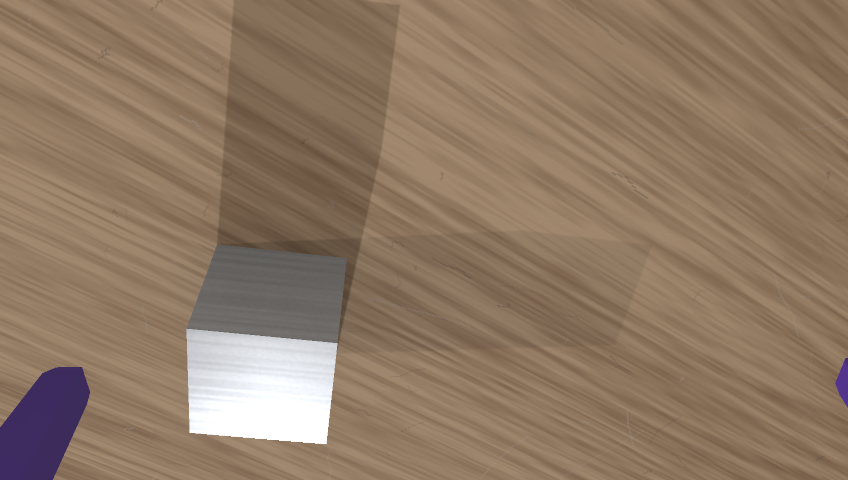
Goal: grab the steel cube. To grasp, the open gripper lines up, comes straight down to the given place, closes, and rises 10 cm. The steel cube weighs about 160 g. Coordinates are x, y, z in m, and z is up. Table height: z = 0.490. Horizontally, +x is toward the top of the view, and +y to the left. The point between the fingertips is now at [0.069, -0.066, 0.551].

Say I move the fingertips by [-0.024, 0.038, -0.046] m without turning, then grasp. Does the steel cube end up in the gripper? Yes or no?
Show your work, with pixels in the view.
Open fingertips: [0, 306] and [504, 301]
Their height above the table: 0.015 m
Way in: clear.
The fingers overlap it by 0.012 m from their tips.
Width at the pads: 0.027 m
Once gripped, the pads press on it head-on.
Weight: about 160 g
Center of mass: [270, 342], 0.012 m horizontally from the middle of where it's gripped
The pads can hold that.
Answer: Yes

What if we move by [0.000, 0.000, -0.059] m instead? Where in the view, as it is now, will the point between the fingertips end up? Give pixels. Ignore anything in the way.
[446, 163]

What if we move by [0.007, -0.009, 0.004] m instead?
[540, 356]
